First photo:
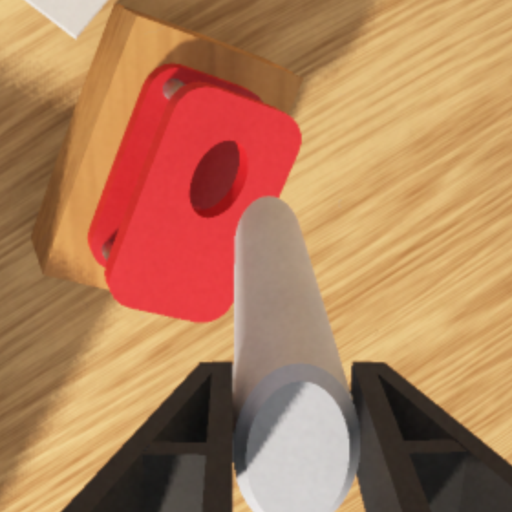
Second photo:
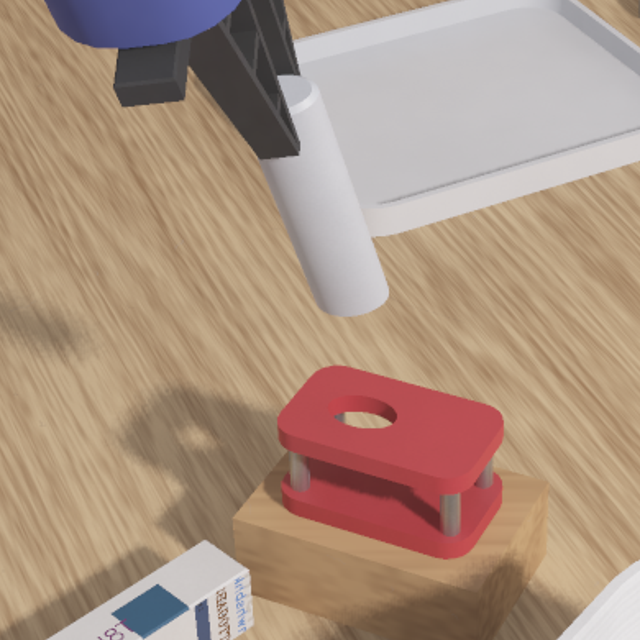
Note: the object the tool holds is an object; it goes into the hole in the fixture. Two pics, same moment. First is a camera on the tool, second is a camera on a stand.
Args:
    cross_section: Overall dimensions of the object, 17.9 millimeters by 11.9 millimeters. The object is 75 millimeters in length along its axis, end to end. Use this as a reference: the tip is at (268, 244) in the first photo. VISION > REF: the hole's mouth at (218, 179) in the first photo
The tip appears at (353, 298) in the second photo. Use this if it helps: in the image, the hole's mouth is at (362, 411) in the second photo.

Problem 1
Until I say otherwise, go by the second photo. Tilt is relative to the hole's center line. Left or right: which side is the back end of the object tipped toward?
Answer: Left
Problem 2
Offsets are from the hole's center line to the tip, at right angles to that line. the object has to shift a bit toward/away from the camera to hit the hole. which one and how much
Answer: away, 3 mm
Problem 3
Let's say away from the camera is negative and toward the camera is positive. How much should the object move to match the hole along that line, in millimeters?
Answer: -3 mm
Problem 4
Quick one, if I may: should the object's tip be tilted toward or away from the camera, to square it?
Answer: Toward
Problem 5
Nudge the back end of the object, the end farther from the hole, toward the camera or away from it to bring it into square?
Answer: Away from it
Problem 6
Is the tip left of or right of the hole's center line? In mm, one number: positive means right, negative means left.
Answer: -1
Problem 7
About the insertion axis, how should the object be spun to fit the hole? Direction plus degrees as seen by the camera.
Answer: CW 22°
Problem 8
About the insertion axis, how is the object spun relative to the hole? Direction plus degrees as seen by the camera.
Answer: CCW 22°
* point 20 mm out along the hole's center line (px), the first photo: (252, 212)
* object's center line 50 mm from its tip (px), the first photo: (283, 352)
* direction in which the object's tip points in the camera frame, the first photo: [0.00, -0.36, 0.93]
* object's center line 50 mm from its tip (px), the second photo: (304, 168)
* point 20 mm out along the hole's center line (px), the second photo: (360, 347)
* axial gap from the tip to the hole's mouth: 37 mm
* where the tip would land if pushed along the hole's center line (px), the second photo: (357, 420)
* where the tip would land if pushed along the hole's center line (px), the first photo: (204, 177)
